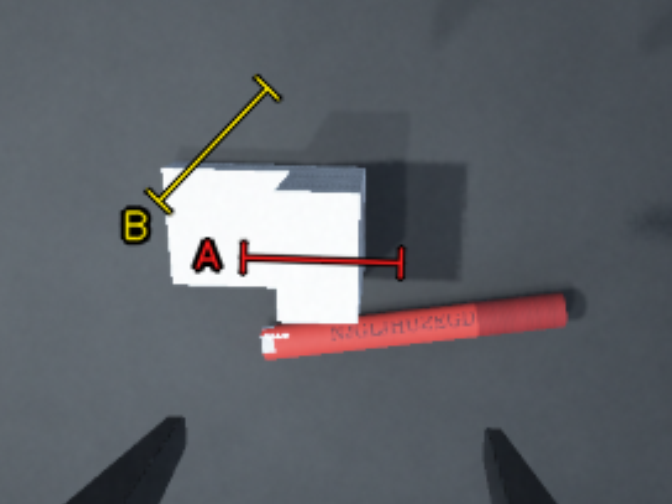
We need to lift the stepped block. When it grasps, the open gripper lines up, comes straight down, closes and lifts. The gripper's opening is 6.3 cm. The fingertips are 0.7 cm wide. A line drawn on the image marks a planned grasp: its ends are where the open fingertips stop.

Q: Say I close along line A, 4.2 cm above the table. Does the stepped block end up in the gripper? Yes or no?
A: Yes
